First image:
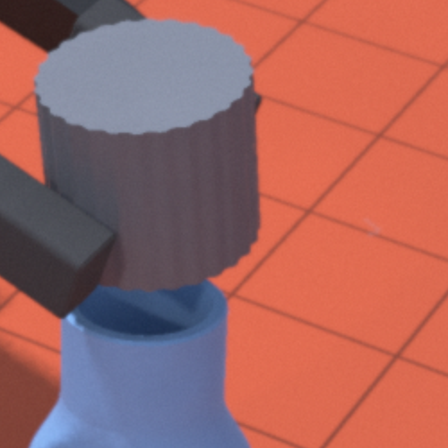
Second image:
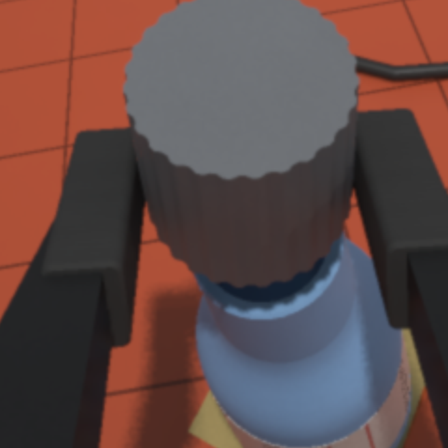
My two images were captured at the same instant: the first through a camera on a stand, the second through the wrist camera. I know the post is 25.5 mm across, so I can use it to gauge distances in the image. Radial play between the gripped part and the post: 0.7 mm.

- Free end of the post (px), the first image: (144, 301)
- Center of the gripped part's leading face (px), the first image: (155, 229)
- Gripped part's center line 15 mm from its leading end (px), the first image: (148, 145)
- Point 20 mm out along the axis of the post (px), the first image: (147, 184)
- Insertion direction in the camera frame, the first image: [0.01, 0.87, 0.48]
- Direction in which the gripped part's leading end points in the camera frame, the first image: [0.10, 0.81, 0.58]
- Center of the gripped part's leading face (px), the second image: (248, 186)
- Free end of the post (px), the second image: (264, 237)
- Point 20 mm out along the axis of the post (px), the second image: (239, 169)
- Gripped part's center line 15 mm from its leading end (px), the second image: (243, 128)
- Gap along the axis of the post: 0.0129 m
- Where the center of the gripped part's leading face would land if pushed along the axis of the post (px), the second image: (263, 229)
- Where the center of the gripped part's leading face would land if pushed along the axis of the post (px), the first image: (153, 304)
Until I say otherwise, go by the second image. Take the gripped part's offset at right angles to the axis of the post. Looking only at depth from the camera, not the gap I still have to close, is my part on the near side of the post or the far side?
It's on the far side.
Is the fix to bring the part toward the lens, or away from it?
Toward the lens, 1.5 mm.
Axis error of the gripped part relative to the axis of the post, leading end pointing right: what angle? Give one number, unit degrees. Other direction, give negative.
-8
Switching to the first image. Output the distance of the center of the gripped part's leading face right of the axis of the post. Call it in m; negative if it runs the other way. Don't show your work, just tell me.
0.0013
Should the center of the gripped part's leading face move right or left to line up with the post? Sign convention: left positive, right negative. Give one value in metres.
0.0013
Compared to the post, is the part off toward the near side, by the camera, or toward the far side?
Toward the near side, 0.8 mm.
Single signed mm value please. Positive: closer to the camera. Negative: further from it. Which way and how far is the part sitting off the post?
0.8
